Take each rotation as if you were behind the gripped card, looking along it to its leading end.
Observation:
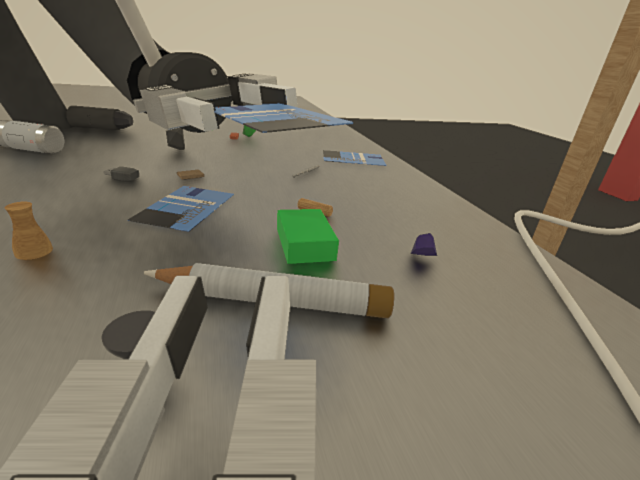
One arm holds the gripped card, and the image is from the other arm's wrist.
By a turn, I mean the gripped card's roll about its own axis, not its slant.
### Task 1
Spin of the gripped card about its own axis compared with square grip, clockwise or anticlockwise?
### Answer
anticlockwise
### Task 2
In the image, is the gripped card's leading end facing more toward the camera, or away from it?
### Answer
toward
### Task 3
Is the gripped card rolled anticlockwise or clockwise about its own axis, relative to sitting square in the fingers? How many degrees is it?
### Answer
6.1° anticlockwise
